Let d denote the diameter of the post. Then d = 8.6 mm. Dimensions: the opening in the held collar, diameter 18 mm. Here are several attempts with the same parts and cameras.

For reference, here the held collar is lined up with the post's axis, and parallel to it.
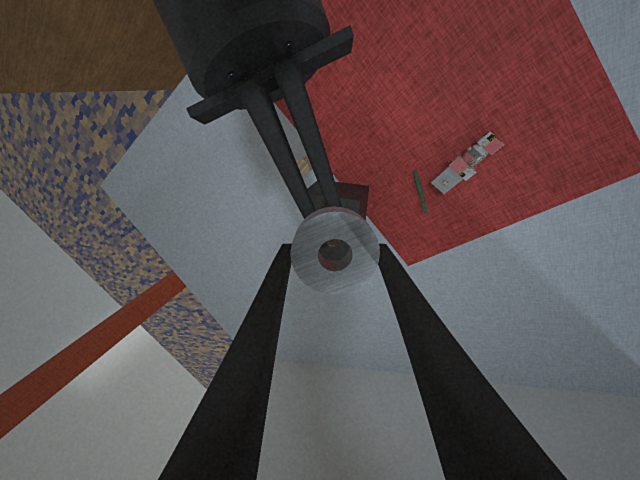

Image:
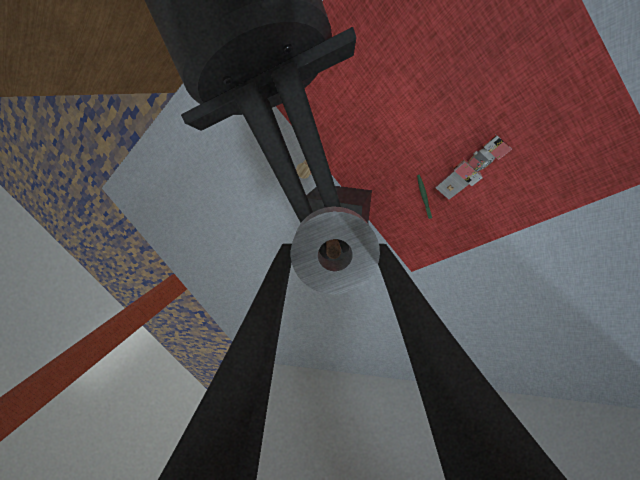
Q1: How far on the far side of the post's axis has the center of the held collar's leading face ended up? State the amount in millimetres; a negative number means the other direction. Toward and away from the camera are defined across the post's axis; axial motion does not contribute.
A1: -4.4

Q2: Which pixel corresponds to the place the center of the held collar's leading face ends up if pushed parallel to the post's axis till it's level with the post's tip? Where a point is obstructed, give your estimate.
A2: [333, 245]

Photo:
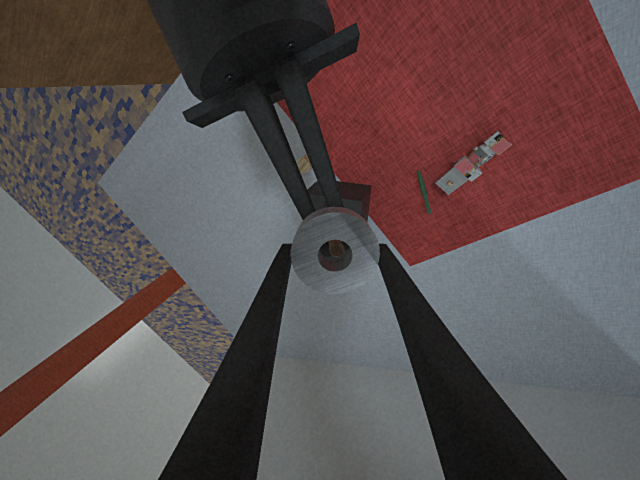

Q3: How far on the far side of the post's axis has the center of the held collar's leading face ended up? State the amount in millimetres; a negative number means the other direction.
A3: -4.4

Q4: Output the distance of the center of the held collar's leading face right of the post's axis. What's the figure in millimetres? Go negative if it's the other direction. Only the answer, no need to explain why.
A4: -1.2

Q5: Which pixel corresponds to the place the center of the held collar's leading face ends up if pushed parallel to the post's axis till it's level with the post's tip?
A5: [333, 244]

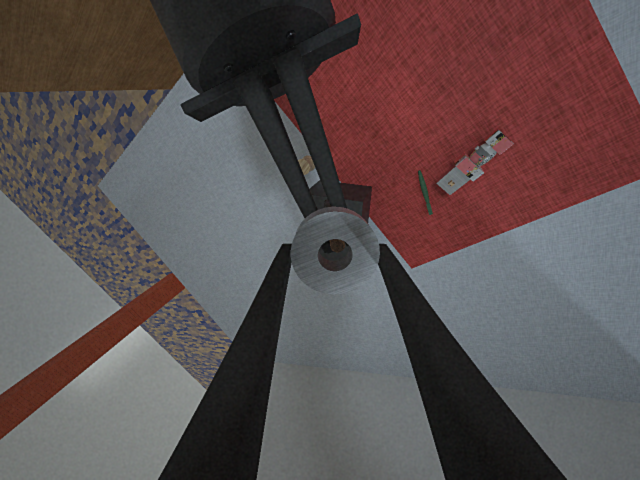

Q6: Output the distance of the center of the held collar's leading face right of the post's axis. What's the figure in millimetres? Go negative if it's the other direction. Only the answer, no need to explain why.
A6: -2.3

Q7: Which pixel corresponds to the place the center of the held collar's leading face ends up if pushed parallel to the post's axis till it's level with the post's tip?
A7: [333, 246]
